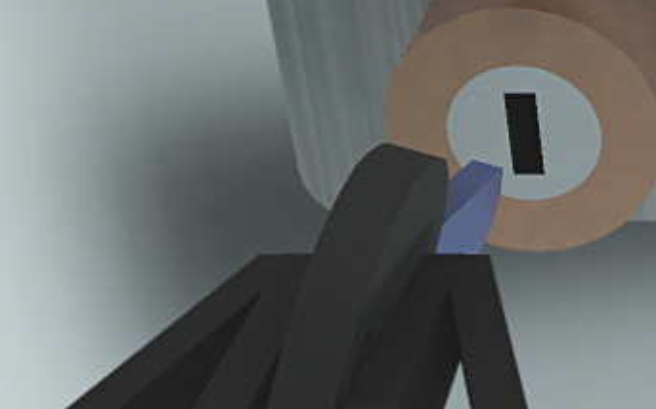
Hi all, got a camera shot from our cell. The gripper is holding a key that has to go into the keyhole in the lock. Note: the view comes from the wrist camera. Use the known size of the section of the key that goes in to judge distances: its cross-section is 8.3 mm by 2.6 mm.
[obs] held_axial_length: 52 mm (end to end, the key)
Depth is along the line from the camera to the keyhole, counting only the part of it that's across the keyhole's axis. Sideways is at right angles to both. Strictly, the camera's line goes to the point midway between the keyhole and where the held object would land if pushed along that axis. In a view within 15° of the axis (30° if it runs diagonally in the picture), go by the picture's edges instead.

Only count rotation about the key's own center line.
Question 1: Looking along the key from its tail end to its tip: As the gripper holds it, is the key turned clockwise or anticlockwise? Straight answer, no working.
Clockwise
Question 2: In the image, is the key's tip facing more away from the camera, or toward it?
Away
